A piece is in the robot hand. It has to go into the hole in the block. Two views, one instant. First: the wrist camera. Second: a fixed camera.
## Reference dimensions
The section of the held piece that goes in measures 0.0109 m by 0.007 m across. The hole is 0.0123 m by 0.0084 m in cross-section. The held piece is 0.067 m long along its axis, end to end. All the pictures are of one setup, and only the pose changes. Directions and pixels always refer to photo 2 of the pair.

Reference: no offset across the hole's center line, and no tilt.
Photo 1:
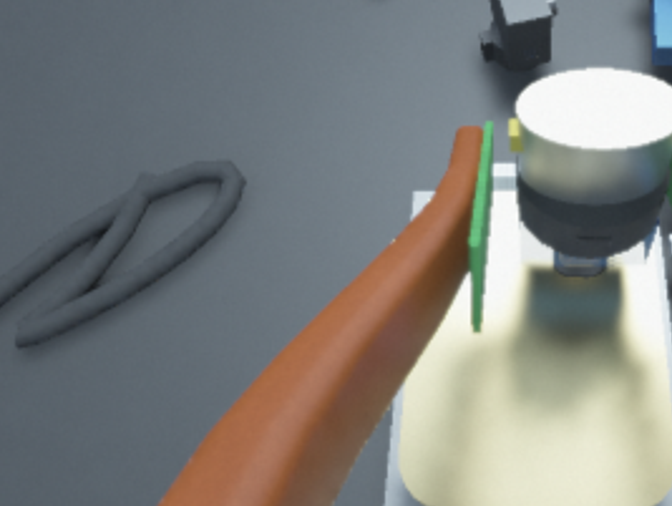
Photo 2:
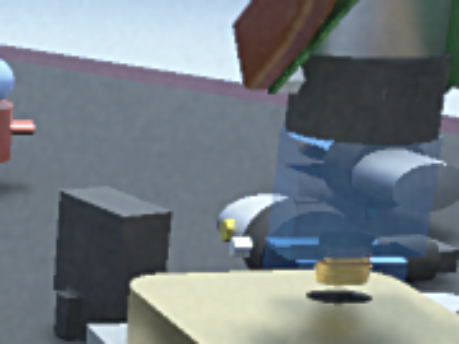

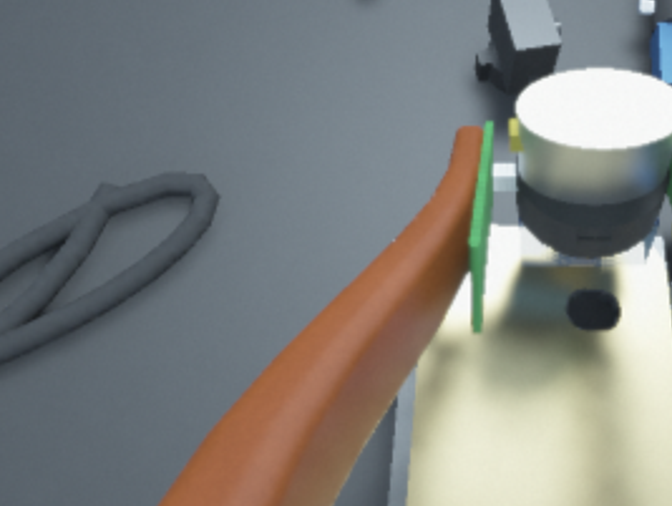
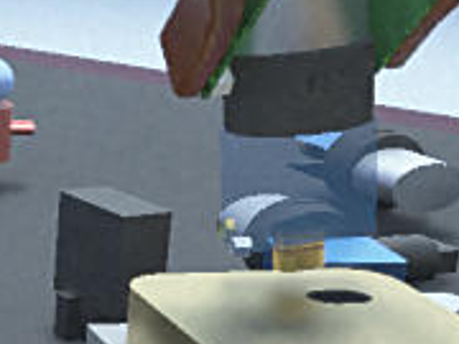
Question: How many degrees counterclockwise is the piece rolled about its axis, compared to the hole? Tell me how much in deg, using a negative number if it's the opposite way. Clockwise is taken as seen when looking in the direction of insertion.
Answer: 0
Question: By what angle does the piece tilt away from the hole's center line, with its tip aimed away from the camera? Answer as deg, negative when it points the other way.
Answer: +3
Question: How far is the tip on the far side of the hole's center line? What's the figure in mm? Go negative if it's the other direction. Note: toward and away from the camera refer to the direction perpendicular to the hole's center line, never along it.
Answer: +9.3
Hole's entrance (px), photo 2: (338, 296)
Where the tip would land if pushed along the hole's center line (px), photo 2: (297, 279)

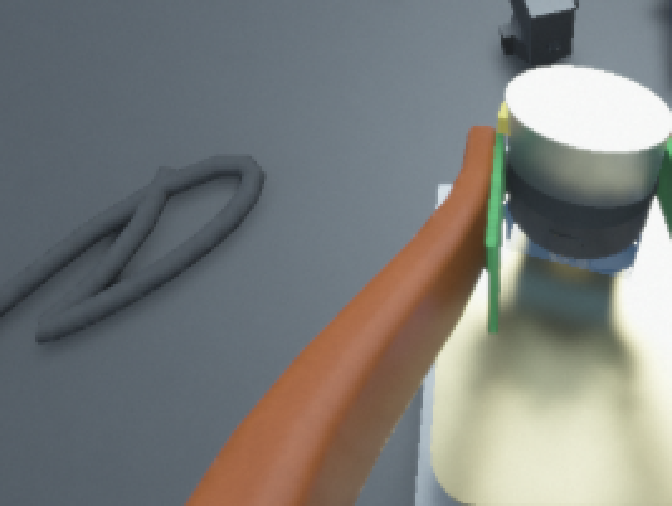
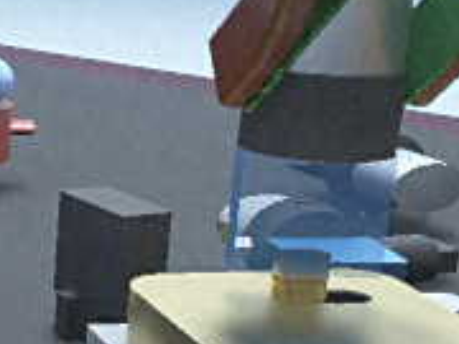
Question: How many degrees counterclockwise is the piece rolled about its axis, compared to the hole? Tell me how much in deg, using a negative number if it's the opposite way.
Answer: -14
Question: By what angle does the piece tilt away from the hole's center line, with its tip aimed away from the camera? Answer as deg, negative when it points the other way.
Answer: 0
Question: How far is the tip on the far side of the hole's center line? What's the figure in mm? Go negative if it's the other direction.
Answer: -4.7
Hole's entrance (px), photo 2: (338, 296)
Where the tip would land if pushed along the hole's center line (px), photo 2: (297, 298)
